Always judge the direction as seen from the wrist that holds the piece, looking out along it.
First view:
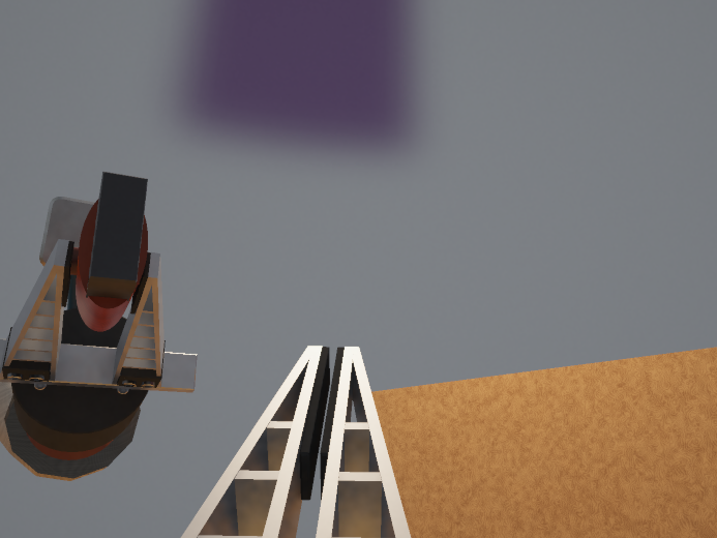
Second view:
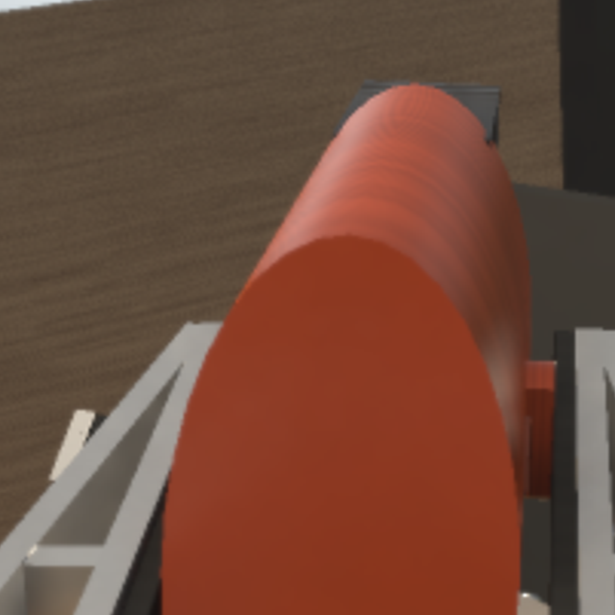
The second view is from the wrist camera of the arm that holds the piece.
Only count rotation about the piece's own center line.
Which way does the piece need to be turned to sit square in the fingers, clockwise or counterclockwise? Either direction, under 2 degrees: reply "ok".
ok
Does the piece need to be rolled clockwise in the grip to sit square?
no
